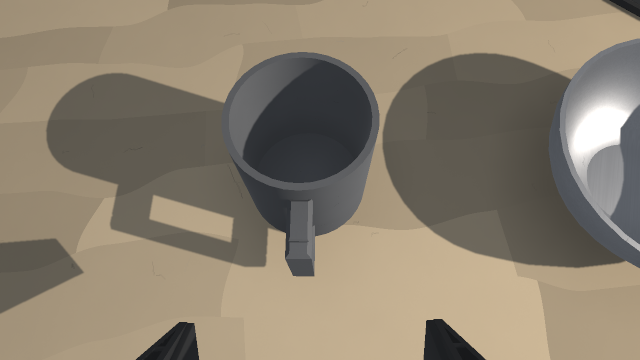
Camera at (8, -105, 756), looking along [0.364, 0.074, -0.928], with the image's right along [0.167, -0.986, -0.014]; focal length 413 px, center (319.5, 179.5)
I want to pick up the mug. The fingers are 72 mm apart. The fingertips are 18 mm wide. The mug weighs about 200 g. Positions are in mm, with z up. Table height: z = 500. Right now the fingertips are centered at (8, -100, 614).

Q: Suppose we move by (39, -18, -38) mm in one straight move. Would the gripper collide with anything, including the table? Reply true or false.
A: false

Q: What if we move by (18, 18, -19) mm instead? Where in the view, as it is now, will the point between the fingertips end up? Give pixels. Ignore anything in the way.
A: (274, 284)

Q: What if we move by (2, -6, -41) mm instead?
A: (329, 340)

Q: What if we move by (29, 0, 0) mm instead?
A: (325, 255)
